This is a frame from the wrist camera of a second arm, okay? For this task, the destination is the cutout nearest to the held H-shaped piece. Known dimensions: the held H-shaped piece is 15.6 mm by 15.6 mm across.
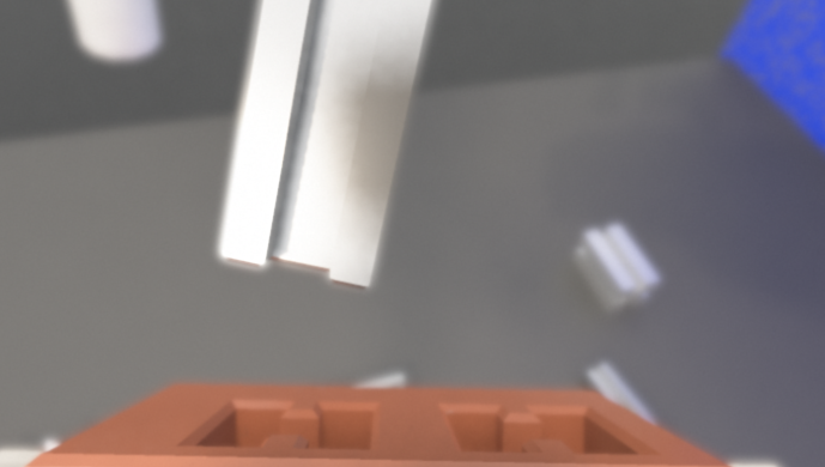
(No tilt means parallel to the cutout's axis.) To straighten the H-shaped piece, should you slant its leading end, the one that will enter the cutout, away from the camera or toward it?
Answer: toward
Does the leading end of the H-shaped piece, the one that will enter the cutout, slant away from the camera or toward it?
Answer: away
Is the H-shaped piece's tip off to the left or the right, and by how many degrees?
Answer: The left, 9°
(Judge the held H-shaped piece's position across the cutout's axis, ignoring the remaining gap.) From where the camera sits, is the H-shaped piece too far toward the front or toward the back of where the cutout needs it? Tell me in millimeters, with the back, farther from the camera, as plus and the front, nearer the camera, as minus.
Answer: +2 mm
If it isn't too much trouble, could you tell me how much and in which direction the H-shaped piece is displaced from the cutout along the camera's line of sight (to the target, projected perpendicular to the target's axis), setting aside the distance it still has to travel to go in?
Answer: 2 mm away from the camera
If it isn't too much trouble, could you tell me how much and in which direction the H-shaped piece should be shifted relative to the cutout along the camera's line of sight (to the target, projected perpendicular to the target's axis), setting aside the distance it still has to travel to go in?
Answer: 2 mm toward the camera
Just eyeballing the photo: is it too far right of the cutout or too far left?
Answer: It's too far right.
